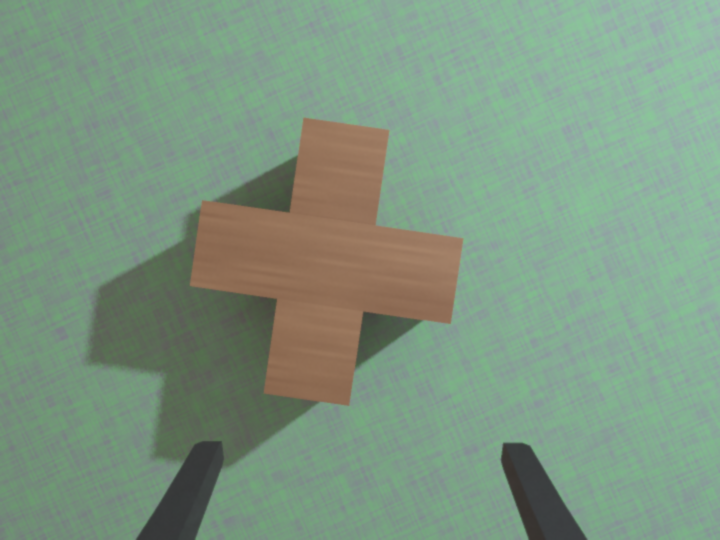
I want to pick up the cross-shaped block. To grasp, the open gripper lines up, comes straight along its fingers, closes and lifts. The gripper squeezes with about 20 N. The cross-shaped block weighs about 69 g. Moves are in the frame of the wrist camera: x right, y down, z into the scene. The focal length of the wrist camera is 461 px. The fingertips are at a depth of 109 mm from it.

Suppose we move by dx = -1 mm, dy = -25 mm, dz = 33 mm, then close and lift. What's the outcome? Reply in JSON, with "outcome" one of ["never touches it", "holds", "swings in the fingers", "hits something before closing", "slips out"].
{"outcome": "holds"}

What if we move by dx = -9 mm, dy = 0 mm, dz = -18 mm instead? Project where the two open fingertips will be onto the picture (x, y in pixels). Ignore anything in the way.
(148, 485) and (481, 487)

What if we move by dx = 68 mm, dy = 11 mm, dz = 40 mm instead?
(468, 434) and (672, 435)
